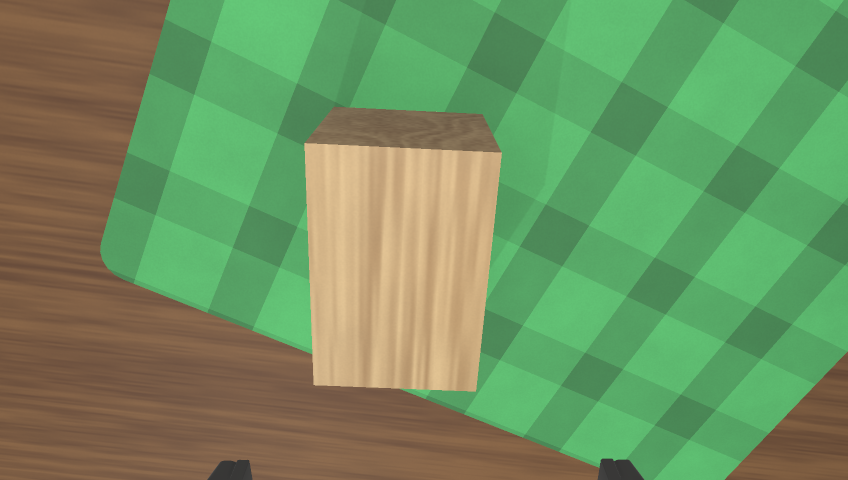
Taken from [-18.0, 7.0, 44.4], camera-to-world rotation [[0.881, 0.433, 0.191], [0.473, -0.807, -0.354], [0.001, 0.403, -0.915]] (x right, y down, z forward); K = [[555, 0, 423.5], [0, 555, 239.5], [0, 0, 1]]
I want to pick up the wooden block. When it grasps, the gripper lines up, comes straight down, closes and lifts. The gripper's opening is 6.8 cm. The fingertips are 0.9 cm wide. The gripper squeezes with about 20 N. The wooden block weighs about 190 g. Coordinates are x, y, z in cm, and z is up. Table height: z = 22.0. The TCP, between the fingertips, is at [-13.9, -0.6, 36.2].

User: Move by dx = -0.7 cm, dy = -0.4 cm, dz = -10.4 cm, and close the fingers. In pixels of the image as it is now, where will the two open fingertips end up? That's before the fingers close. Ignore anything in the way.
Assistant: [309, 252] and [493, 251]

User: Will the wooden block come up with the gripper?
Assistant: Yes

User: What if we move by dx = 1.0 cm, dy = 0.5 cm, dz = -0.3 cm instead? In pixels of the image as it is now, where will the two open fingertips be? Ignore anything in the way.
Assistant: [311, 463] and [647, 462]
